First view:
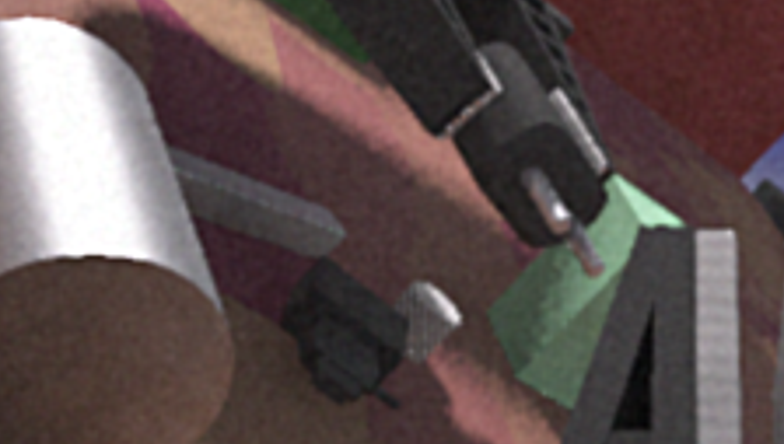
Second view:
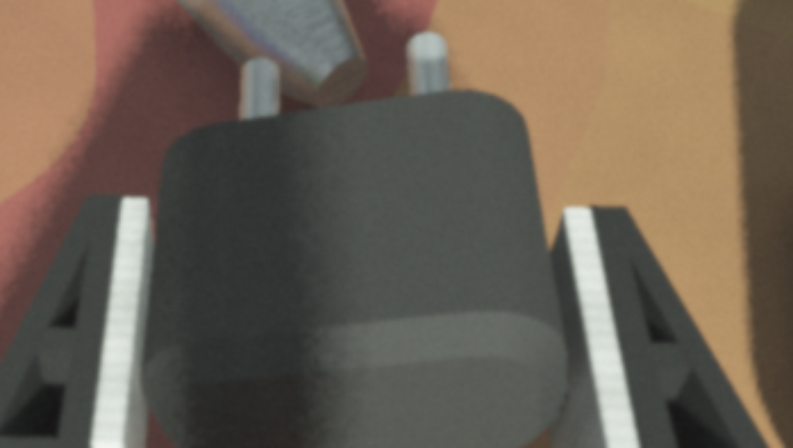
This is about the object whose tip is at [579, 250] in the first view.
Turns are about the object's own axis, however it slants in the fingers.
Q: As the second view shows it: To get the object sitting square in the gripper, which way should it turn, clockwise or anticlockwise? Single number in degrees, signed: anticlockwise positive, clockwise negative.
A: -13
